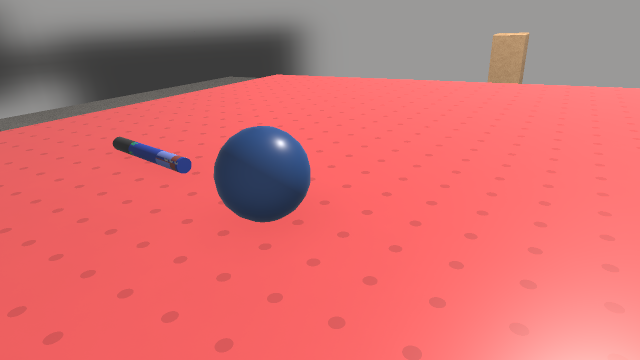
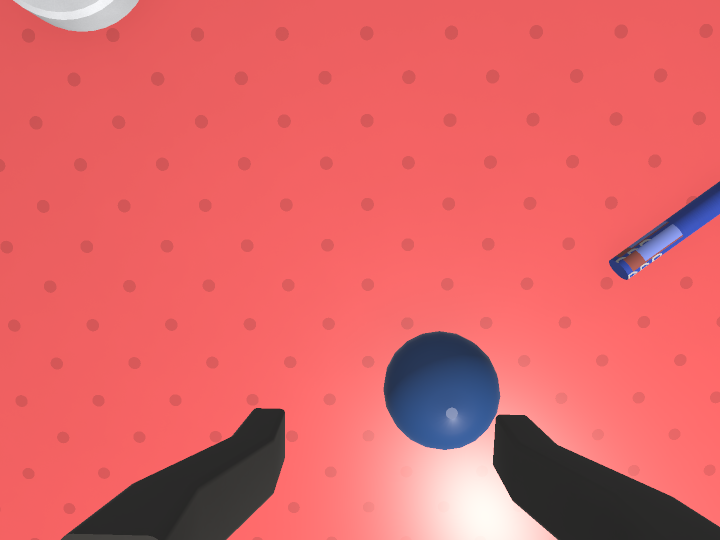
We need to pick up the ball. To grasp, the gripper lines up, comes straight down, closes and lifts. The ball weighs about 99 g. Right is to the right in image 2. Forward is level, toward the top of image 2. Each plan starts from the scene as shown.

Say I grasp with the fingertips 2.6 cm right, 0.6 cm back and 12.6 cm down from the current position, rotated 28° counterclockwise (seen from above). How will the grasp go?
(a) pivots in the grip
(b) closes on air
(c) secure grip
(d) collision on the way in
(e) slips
e

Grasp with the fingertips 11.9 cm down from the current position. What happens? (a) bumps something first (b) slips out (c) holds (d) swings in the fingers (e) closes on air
a

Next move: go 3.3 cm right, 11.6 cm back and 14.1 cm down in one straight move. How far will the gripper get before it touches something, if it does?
All the way

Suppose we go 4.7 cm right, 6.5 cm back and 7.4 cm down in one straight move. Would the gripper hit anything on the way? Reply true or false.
false
